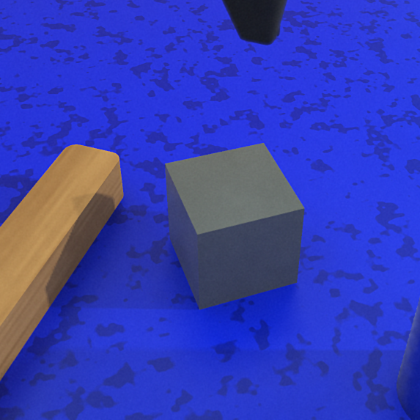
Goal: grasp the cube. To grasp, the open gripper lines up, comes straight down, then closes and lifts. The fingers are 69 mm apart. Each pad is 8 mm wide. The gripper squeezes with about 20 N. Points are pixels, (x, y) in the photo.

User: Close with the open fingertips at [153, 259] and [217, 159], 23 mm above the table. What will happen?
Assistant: It slips out as the fingers close.
